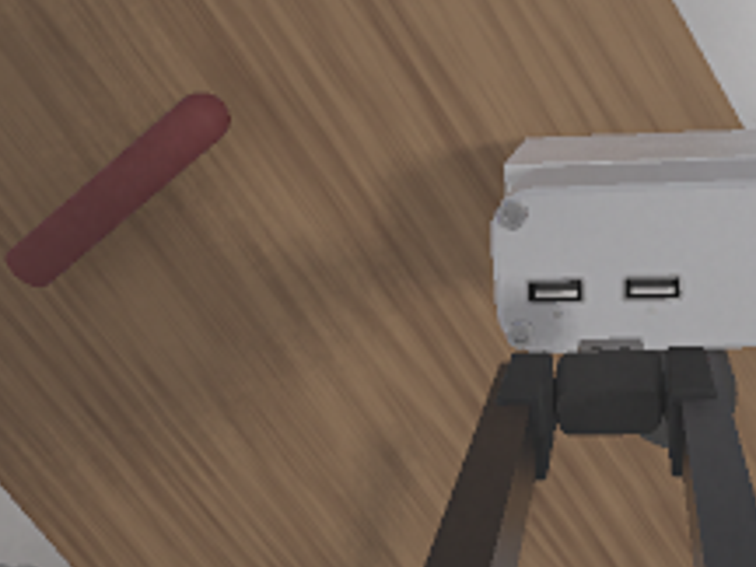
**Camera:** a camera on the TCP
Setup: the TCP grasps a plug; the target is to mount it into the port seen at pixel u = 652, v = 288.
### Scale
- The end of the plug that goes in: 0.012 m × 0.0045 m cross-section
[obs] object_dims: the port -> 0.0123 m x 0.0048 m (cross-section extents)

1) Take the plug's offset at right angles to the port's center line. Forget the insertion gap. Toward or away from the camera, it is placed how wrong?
Too far away from the camera
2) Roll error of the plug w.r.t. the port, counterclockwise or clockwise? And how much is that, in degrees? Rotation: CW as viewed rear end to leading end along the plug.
0.0°
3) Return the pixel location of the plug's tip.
[611, 349]
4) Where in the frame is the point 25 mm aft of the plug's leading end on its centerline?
[609, 401]
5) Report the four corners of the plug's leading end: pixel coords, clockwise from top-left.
[578, 339], [642, 337], [643, 359], [580, 361]
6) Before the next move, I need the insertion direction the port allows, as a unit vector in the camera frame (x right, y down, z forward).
[0.02, -0.29, 0.96]
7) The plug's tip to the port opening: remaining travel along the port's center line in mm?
Hard to tell from this far: probably 26 to 48 mm. A closer look would settle it.
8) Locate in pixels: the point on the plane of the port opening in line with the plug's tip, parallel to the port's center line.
[613, 295]
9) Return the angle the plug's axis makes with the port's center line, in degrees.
0.2°
